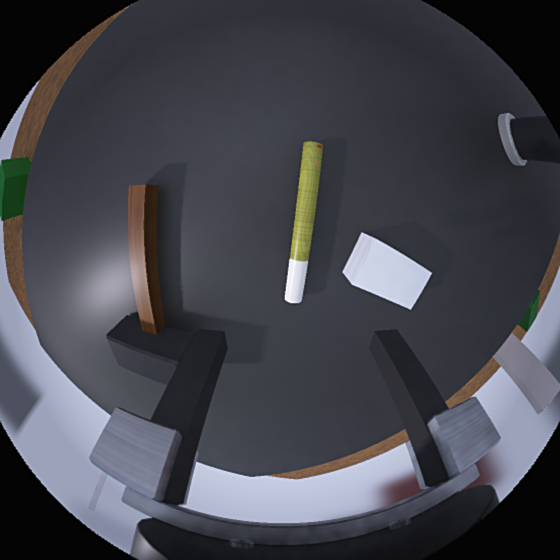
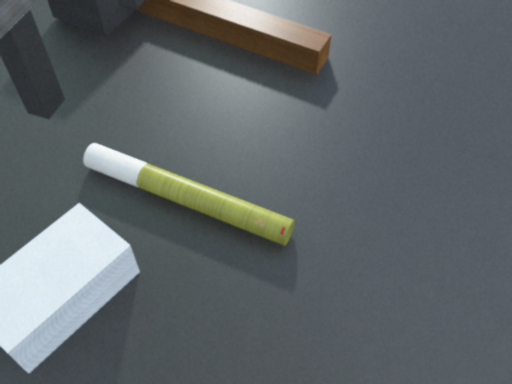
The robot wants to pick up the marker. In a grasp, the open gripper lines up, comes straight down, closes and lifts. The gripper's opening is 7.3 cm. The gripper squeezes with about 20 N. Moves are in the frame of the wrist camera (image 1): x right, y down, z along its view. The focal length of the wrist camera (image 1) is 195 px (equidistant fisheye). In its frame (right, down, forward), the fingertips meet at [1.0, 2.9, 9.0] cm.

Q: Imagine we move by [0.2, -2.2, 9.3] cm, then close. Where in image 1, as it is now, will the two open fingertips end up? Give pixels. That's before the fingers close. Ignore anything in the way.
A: [254, 287] and [330, 288]

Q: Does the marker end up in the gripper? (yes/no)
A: yes

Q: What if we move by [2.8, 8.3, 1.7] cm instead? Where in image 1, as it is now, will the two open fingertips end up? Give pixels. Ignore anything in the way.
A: [283, 436] and [377, 426]

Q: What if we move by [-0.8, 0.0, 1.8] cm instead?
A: [221, 328] and [345, 330]

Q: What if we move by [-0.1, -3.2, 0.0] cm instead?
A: [223, 273] and [372, 276]

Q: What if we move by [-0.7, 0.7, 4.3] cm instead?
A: [233, 330] and [334, 331]

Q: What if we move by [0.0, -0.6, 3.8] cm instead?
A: [241, 314] and [347, 314]

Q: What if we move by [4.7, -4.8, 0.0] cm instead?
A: [323, 240] and [435, 250]

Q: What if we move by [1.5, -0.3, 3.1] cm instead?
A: [262, 320] and [370, 319]

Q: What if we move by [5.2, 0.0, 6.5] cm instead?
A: [311, 315] and [389, 313]
